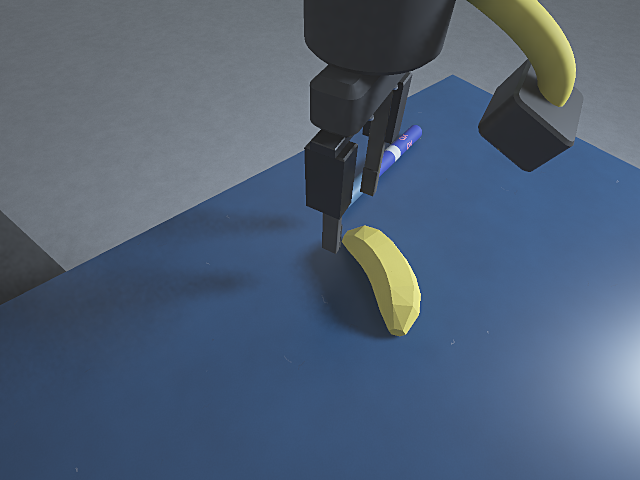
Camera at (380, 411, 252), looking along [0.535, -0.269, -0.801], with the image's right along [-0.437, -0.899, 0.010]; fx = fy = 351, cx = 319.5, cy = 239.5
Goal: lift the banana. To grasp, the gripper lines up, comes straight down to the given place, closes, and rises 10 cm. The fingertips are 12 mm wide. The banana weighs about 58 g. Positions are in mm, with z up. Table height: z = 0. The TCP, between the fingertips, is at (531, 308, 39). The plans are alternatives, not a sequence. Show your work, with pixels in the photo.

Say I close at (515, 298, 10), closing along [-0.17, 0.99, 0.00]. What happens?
Open fingertips: (340, 266) and (394, 233)
Their height above the table: 10 mm
Way in: clear.
The fingers overlap it by 20 mm from their tips.
Width at the pads: 34 mm
Once gripped, the pads press on it head-on.
Weight: about 58 g
Center of mass: (383, 269), 25 mm horizontally from the middle of where it's gripped
The pads can hold that.
Answer: It's held firmly, and lifts cleanly.

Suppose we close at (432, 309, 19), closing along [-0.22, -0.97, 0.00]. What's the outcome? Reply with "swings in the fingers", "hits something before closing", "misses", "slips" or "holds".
Open fingertips: (376, 345) and (456, 327)
Their height above the table: 19 mm
Way in: clear.
Between the pads: nothing. They close 10 mm to the side of it.
Answer: misses

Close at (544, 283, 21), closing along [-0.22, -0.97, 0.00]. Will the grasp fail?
Open fingertips: (334, 218) and (398, 207)
Their height above the table: 21 mm
Way in: clear.
Between the pads: nothing. They close 9 mm to the side of it.
Answer: Yes

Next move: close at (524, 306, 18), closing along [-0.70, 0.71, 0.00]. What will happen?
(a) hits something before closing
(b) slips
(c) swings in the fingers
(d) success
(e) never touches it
Open fingertips: (344, 268) and (364, 214)
Their height above the table: 18 mm
Way in: clear.
The fingers overlap it by 11 mm from their tips.
They meet a corner or a slope.
That's too steep for friction to hold.
Answer: b

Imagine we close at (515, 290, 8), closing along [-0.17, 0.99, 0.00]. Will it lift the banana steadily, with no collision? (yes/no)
Open fingertips: (347, 264) and (400, 232)
Their height above the table: 8 mm
Way in: clear.
The fingers overlap it by 23 mm from their tips.
Width at the pads: 35 mm
Once gripped, the pads press on it about 5° from head-on.
Weight: about 58 g
Center of mass: (383, 269), 25 mm horizontally from the middle of where it's gripped
The pads can hold that.
Answer: yes
